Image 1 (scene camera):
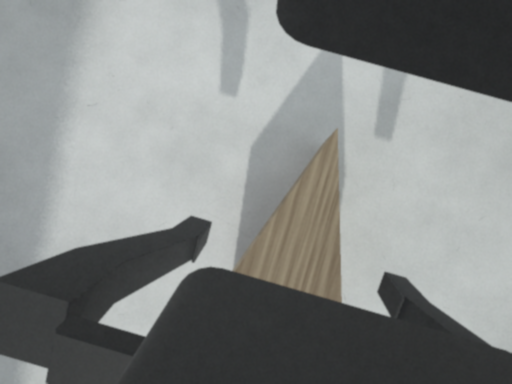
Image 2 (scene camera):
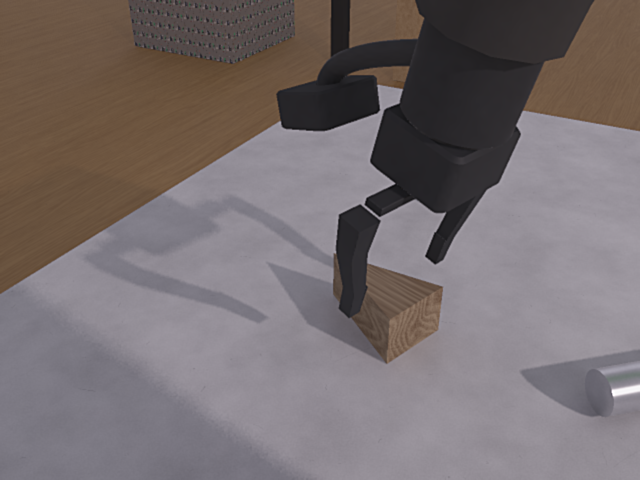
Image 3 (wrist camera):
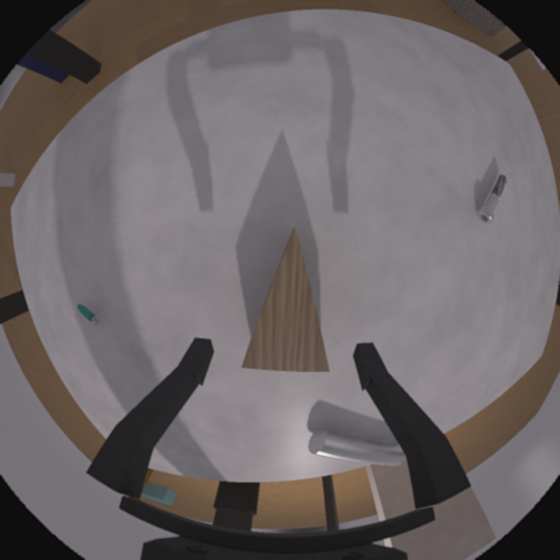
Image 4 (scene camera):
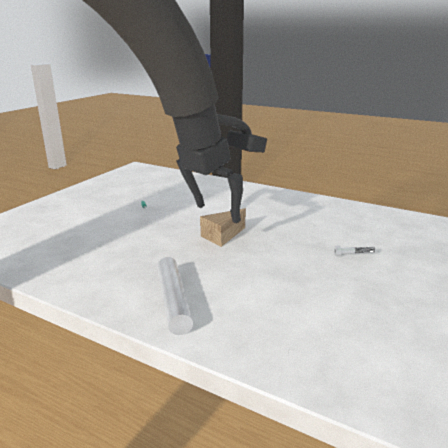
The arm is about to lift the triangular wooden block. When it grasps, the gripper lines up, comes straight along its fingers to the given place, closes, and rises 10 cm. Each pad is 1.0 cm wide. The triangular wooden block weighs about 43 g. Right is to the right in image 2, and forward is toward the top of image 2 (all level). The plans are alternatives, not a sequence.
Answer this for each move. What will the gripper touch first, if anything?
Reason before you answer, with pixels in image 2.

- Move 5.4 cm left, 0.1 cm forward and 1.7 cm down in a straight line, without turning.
Path of the gripper's tip: [393, 282] to [310, 302]
Height above the table: 4.3 cm to 2.6 cm
After 3.0 cm, a finger hits the triangular wooden block at [393, 271].
Answer: The triangular wooden block

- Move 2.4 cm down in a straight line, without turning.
Path of the gripper's tip: [393, 282] to [391, 312]
Height above the table: 4.3 cm to 1.9 cm
Nothing is in the way.
Answer: Nothing
